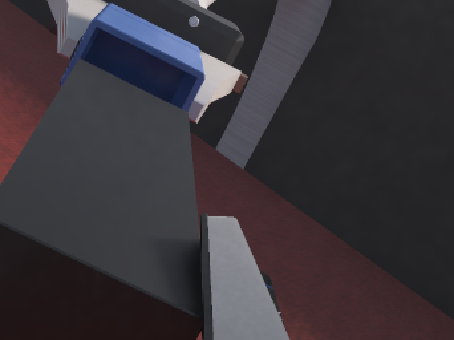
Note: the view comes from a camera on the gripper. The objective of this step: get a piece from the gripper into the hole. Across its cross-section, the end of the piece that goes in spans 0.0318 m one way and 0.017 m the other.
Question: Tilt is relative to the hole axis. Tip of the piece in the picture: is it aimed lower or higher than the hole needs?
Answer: higher
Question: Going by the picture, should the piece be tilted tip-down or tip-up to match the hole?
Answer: tip-down
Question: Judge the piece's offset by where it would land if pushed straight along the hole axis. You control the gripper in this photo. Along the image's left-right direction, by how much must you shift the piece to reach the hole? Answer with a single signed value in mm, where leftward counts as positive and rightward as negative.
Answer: -1.8 mm
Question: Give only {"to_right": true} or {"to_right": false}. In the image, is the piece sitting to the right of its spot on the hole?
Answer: {"to_right": false}
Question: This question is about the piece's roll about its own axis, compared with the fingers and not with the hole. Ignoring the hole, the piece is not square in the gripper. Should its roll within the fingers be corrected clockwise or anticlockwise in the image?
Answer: Anticlockwise
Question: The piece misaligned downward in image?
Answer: Yes
